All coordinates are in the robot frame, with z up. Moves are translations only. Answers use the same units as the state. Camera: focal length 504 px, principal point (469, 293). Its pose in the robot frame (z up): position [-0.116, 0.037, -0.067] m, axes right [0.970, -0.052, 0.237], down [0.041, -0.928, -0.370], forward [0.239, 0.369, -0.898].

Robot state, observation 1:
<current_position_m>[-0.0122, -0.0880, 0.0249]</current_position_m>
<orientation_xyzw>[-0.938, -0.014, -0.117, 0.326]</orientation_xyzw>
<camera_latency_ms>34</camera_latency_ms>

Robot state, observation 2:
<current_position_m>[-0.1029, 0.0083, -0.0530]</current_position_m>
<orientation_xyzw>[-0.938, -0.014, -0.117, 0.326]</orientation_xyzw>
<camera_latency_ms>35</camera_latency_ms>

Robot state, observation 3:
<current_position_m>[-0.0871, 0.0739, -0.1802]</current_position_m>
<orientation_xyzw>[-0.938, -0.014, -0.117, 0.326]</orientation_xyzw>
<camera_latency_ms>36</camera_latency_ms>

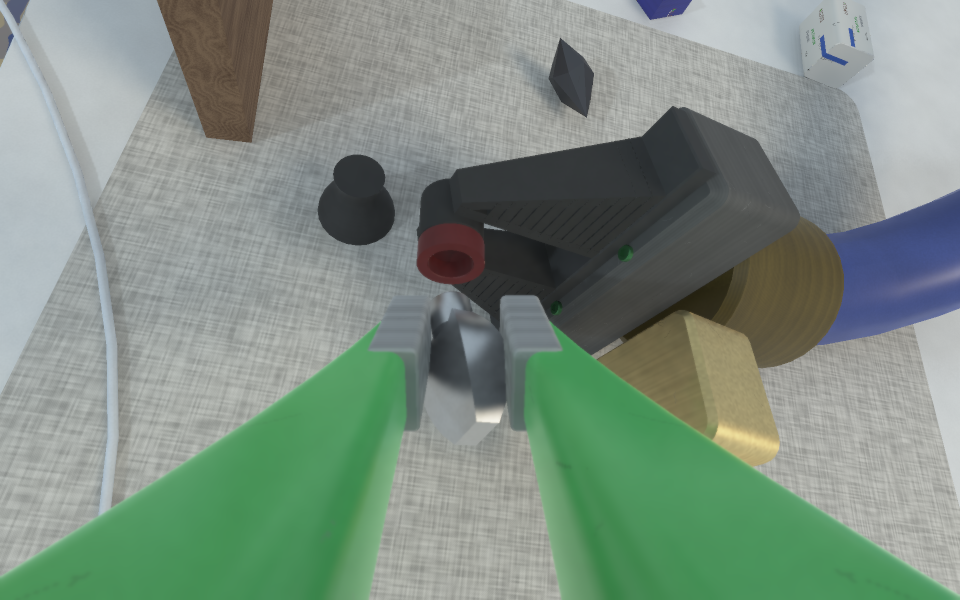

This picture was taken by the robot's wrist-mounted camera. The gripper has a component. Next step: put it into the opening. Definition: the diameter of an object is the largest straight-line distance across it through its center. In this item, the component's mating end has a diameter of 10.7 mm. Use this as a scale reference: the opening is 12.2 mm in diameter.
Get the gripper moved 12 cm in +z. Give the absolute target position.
[-0.0871, 0.0739, -0.0602]

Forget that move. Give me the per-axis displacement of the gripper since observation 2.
[0.0158, 0.0656, -0.1272]

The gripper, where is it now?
[-0.0871, 0.0739, -0.1802]
